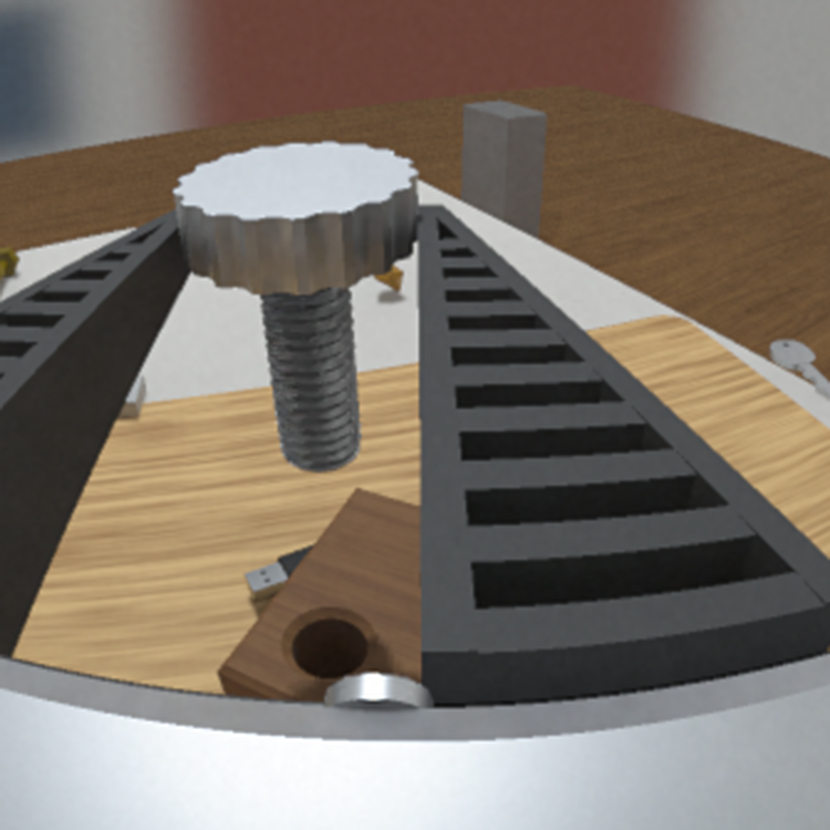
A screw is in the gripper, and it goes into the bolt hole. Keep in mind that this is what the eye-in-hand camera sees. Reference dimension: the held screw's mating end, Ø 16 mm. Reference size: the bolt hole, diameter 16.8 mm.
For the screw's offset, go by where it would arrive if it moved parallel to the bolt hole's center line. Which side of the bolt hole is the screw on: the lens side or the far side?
the far side
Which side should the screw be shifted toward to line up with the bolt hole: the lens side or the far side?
the lens side
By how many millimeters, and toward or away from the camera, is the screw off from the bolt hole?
15.9 mm away from the camera.
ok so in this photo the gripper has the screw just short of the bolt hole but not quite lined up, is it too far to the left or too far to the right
too far to the right
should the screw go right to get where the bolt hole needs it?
no
